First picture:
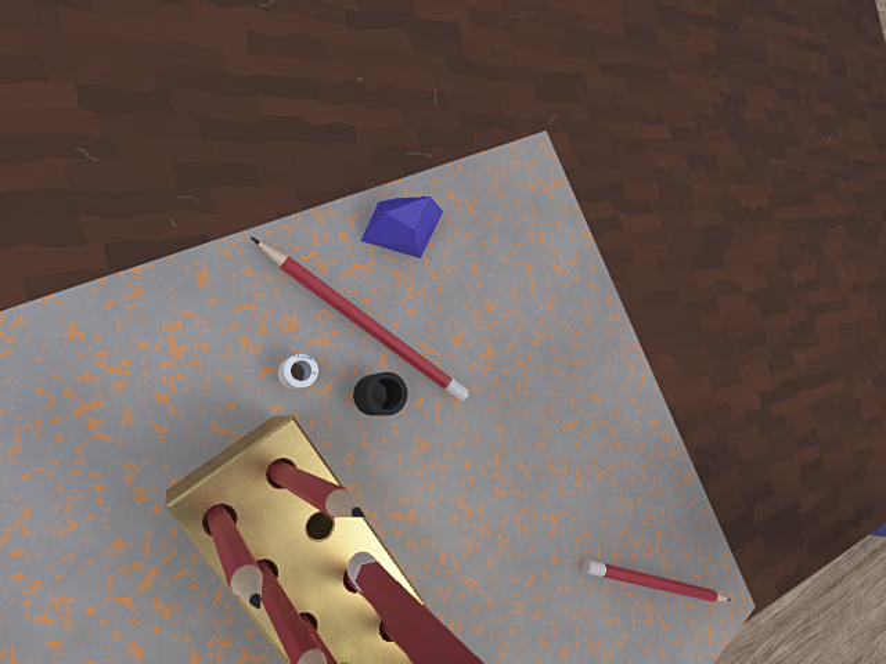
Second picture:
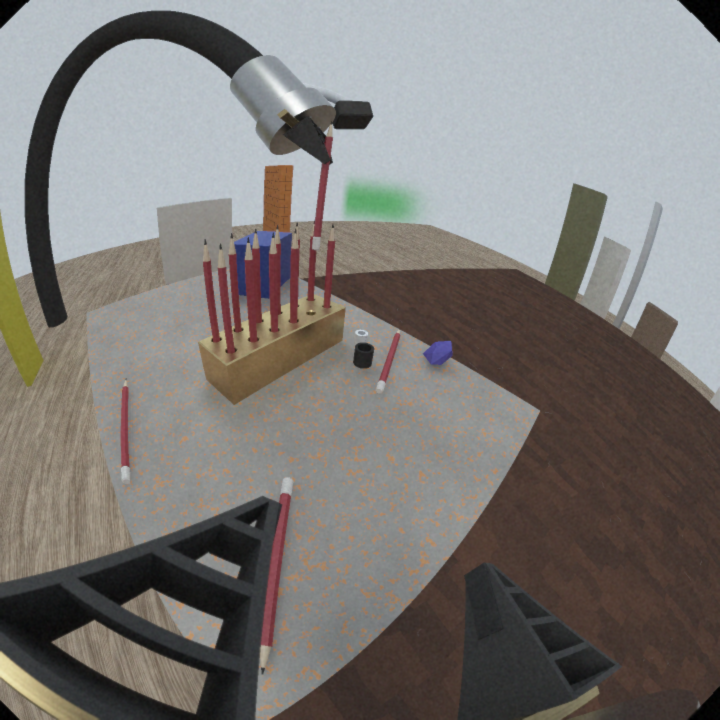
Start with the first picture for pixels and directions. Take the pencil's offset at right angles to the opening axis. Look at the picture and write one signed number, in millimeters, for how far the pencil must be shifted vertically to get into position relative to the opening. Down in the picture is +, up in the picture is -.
+2.9 mm

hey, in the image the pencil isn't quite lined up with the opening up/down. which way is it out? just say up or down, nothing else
up

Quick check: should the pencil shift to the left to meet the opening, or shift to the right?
It should shift to the right.

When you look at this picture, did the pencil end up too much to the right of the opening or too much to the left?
left

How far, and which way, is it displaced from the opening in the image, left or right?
6.7 mm left

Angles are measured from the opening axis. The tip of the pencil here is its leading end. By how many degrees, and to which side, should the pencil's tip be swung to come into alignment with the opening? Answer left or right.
8.7 degrees, left

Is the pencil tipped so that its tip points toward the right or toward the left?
Its tip points toward the right.

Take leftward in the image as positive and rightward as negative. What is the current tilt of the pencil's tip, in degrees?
-8.7°

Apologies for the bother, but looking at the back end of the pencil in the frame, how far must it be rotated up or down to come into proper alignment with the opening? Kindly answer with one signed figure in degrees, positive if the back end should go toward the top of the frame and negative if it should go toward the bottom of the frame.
-3.9°
